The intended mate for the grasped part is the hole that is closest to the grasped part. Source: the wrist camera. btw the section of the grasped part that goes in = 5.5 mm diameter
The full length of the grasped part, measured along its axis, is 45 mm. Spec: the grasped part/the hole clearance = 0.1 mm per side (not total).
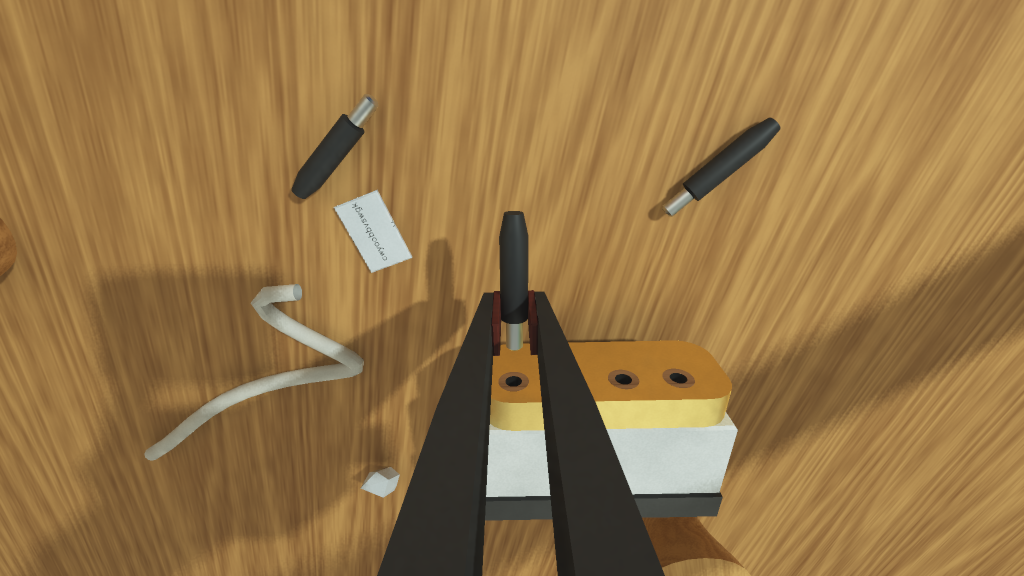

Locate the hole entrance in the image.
[513, 381]

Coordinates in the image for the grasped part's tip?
[514, 347]

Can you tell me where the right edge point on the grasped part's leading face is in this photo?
[520, 347]

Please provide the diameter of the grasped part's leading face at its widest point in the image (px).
12 px

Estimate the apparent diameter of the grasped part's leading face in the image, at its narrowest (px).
6 px

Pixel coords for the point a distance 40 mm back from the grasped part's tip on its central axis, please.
[513, 228]

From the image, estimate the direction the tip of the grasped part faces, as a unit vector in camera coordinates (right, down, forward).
[0.01, 0.92, 0.39]

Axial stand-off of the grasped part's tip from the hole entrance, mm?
14 mm

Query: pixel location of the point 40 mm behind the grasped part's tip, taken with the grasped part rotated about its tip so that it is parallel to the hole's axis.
[512, 230]

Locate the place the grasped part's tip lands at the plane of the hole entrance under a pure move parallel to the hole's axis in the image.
[515, 382]

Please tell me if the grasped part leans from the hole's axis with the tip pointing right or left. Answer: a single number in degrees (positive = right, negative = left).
-1

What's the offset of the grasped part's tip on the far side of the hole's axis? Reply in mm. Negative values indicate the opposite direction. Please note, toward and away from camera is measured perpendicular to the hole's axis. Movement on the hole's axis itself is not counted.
-1

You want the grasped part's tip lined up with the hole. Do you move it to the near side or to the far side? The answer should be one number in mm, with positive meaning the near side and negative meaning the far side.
-1

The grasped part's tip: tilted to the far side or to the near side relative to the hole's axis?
near side

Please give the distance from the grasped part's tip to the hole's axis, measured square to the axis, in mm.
1 mm
